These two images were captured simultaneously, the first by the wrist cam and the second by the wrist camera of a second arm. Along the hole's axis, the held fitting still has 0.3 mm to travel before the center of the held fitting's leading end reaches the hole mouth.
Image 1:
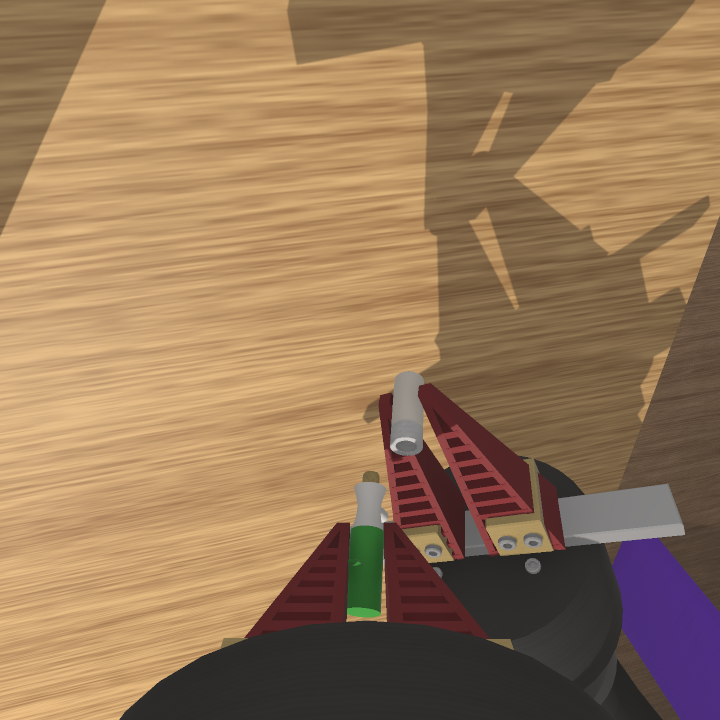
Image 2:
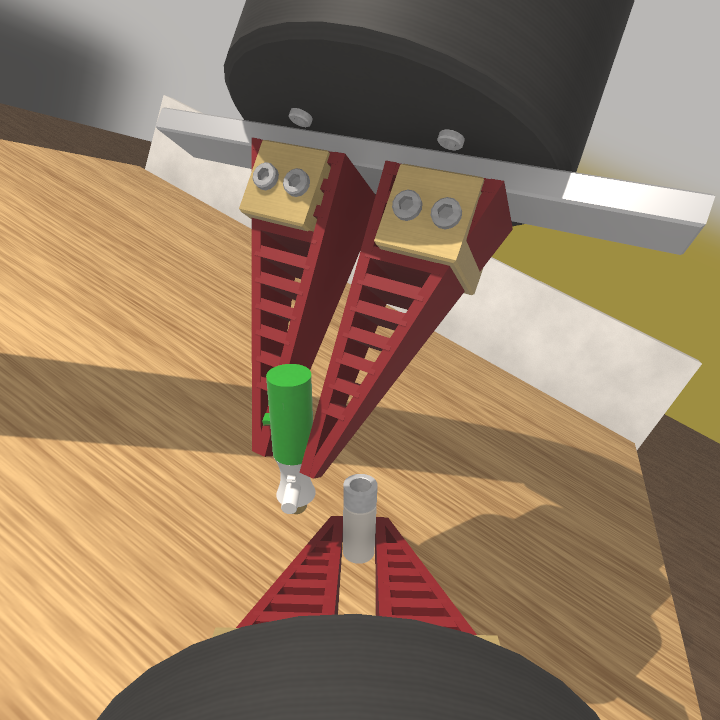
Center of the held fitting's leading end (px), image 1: (371, 474)
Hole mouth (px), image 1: (406, 446)
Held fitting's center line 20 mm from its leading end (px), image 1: (366, 542)
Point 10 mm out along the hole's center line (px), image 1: (404, 479)
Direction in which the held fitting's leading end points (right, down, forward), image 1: [0.07, -0.77, 0.63]
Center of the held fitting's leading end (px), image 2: (297, 507)
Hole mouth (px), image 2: (360, 484)
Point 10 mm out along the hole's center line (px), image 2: (361, 452)
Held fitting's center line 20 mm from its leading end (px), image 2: (293, 442)
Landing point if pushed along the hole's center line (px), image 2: (297, 508)
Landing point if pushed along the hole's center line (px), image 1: (371, 473)

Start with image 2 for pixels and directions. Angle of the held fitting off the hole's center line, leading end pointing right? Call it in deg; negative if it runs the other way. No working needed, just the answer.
+1

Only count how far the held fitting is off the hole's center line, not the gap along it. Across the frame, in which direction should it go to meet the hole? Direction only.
right

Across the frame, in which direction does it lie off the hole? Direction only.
left

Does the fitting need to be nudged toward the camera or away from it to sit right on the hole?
Away from it

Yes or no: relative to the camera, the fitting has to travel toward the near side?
No

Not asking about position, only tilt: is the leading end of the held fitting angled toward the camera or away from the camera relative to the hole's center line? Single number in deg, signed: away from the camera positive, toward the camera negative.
+3

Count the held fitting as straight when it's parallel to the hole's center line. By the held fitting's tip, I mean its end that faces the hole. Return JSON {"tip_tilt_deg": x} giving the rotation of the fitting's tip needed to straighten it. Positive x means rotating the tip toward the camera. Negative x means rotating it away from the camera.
{"tip_tilt_deg": 3}
